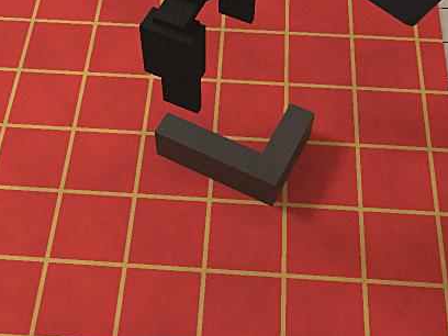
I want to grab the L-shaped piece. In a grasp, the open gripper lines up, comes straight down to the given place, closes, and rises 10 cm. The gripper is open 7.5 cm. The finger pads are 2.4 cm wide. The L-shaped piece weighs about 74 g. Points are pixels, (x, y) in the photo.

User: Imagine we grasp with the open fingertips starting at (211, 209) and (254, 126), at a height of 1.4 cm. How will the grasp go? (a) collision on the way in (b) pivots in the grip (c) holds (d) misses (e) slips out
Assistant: c
